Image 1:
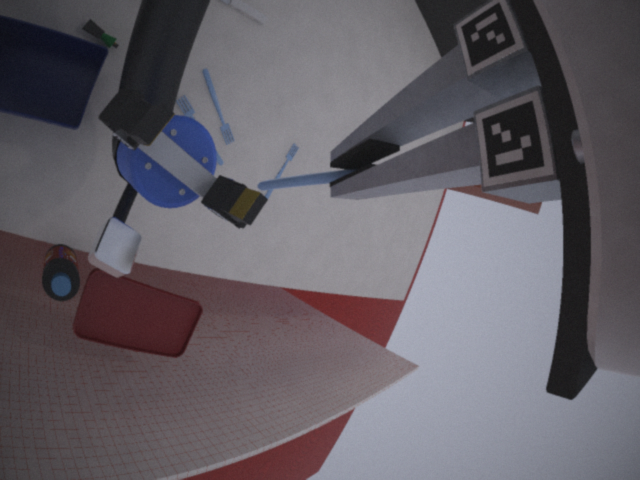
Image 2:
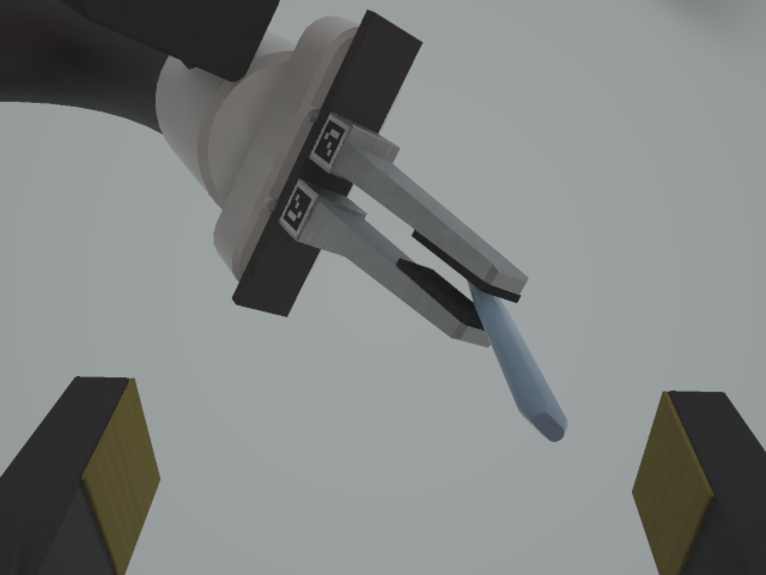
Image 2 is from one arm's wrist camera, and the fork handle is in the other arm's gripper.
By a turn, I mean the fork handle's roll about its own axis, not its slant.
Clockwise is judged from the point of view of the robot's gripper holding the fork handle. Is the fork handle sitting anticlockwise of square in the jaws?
yes

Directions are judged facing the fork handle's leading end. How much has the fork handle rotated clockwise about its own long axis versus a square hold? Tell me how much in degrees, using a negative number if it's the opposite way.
20

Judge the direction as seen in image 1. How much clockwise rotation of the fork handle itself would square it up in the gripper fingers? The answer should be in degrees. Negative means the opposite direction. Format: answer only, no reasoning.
20
